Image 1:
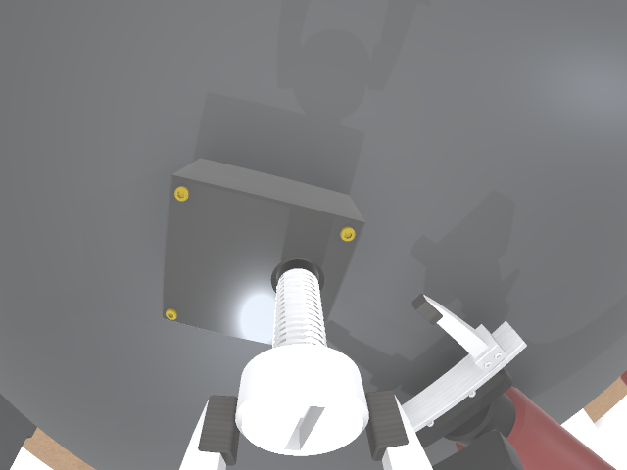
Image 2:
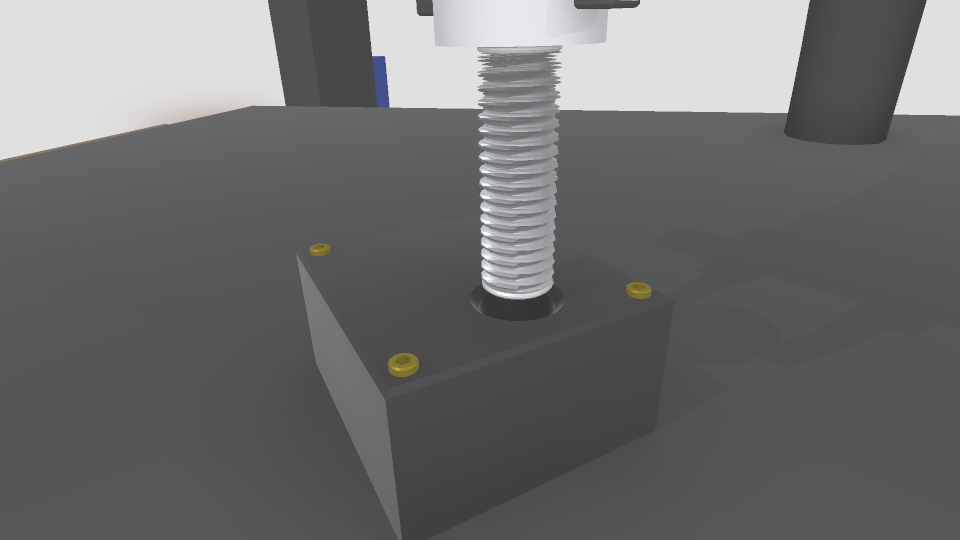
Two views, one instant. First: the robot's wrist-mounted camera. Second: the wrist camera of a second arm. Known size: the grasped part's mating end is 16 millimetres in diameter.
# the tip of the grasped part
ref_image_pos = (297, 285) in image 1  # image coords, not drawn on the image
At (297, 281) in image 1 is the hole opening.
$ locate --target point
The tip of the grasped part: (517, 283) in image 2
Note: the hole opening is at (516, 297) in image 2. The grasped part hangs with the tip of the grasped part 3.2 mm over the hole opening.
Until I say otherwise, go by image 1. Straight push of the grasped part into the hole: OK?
Yes. It's lined up and straight, so push it straight in.

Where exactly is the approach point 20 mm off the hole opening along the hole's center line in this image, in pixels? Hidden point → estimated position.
(298, 312)

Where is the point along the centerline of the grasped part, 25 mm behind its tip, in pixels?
(299, 328)

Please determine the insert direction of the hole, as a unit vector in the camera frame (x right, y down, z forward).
[-0.05, -0.39, 0.92]

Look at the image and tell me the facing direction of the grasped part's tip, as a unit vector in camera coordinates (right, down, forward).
[-0.05, -0.39, 0.92]

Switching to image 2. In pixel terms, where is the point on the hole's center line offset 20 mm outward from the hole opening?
(517, 210)

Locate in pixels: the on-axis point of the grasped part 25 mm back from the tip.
(518, 171)

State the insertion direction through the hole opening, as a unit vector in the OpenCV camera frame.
[0.02, 0.91, 0.42]

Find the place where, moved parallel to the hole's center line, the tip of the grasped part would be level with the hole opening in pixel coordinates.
(516, 297)

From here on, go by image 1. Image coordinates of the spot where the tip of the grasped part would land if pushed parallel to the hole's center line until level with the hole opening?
(297, 281)
